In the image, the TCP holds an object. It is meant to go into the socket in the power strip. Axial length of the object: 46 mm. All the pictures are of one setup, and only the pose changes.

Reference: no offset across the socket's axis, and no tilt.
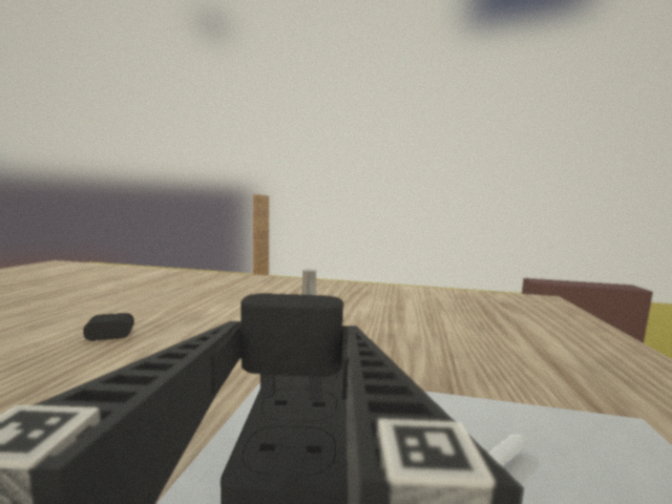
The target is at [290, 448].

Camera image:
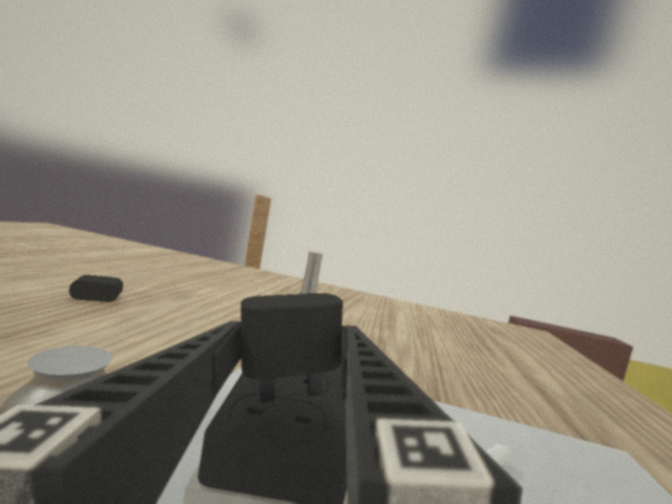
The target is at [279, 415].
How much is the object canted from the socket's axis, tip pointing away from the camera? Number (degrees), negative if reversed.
2
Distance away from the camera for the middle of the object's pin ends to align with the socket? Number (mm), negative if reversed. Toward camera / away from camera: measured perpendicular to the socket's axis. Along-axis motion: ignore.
-4
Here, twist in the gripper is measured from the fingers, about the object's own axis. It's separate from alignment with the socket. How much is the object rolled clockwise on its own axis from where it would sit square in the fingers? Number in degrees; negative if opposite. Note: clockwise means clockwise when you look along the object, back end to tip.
-20
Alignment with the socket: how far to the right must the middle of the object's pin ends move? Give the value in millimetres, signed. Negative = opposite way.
-4

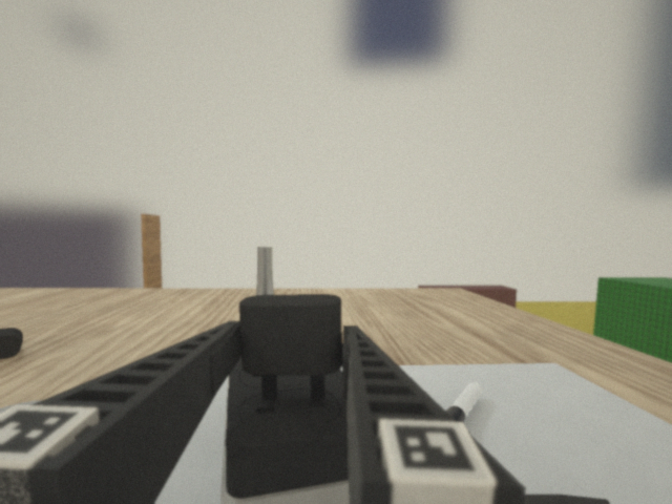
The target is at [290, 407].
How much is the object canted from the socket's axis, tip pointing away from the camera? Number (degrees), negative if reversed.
2
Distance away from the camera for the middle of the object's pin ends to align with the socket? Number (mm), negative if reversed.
-7
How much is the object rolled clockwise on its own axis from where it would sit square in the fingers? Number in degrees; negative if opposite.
0
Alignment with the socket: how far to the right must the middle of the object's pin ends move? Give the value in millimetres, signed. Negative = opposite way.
-1

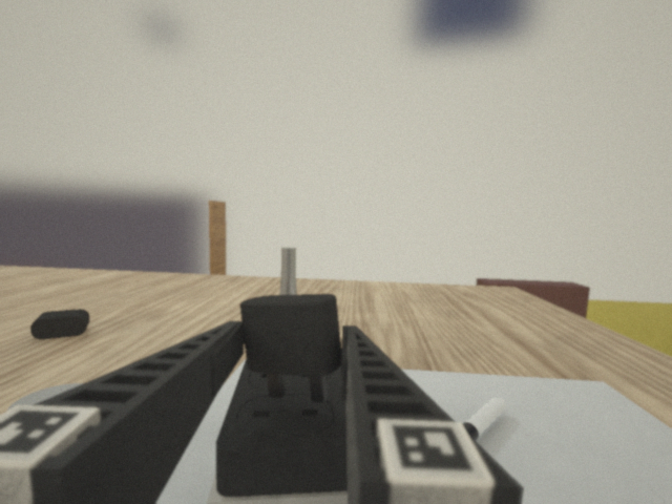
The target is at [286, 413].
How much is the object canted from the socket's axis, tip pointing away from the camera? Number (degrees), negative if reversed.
-4
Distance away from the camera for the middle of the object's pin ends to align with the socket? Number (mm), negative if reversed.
-1
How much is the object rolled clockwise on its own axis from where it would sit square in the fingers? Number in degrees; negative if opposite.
22
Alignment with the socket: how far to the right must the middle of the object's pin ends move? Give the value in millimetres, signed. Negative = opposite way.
-5

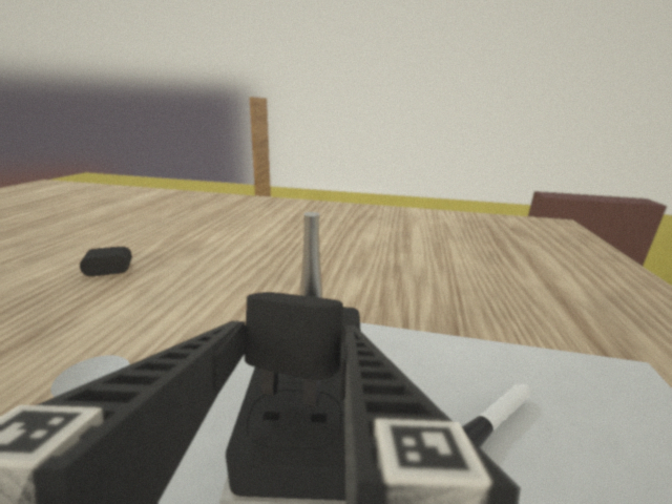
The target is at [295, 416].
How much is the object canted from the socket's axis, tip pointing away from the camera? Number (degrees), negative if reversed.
-20
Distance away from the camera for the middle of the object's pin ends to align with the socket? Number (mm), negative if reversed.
0
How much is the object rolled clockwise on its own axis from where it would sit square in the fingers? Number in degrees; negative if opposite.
24
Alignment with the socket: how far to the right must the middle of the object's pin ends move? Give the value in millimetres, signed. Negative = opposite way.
2

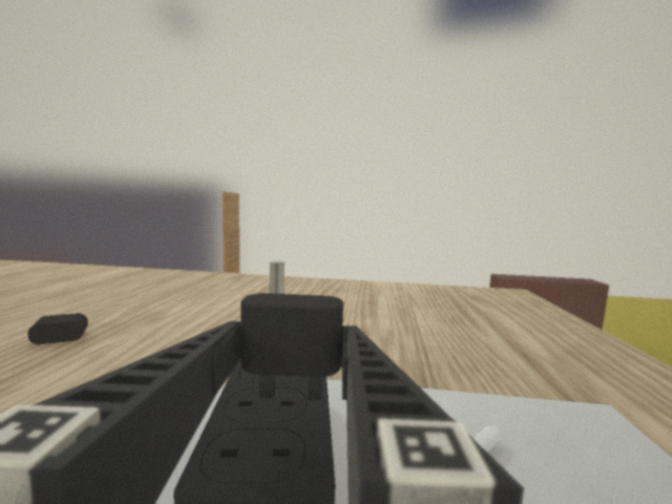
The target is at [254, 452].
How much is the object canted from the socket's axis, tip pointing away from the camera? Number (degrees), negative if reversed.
0
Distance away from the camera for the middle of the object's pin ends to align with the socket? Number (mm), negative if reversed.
-12
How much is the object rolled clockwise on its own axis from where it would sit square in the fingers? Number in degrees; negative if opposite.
0
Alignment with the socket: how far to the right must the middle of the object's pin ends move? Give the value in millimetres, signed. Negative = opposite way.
-16
